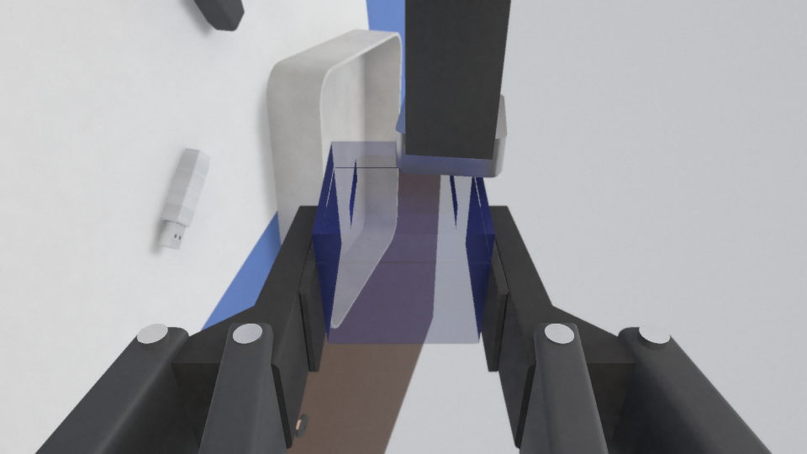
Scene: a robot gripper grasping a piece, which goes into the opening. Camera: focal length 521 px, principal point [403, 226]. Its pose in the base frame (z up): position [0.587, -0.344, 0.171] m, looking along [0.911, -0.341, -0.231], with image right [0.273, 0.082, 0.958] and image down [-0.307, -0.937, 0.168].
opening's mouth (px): [403, 182]
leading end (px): [450, 150]
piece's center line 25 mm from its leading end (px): [457, 33]
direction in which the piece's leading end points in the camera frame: [0.00, 0.80, 0.61]
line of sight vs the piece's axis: 61.1°
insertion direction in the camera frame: [0.00, 0.77, 0.63]
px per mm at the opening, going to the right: 4.6
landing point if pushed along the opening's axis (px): [449, 170]

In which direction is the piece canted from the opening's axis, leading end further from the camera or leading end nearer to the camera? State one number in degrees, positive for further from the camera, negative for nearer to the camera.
-2.1

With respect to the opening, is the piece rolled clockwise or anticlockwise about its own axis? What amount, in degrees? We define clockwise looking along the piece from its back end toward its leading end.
clockwise, 6.9°

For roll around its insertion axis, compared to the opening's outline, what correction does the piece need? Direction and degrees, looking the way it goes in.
Counterclockwise 6.9°

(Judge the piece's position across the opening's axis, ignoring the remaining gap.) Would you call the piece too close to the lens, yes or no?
No

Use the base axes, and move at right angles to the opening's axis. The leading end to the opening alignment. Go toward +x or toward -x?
-x

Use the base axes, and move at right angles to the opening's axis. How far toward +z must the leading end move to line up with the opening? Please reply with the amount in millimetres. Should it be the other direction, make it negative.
-8.5

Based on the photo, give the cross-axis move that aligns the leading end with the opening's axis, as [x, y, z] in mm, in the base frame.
[-6.9, -2.4, -8.5]

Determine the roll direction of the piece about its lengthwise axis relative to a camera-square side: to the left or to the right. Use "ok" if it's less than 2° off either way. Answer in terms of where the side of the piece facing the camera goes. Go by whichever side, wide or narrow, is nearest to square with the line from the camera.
ok
